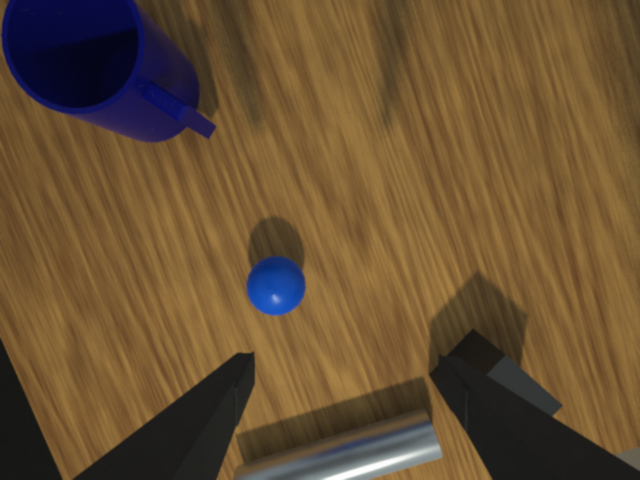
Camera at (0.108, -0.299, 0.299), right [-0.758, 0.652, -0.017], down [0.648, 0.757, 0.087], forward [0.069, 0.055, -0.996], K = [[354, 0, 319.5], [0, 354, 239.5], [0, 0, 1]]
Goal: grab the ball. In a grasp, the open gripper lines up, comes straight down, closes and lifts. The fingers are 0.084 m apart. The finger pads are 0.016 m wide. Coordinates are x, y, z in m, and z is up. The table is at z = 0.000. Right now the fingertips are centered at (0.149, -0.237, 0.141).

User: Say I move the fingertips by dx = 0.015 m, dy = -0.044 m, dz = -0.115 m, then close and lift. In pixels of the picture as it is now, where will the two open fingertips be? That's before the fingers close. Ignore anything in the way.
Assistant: (233, 273) and (340, 274)

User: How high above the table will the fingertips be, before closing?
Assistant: 0.026 m

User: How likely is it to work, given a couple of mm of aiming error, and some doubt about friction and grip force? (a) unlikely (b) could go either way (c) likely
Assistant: c

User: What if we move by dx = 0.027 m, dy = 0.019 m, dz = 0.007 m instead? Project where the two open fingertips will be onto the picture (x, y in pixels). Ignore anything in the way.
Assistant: (235, 442) and (422, 446)

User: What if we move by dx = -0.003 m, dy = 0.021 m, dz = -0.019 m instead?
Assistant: (293, 379) and (456, 381)
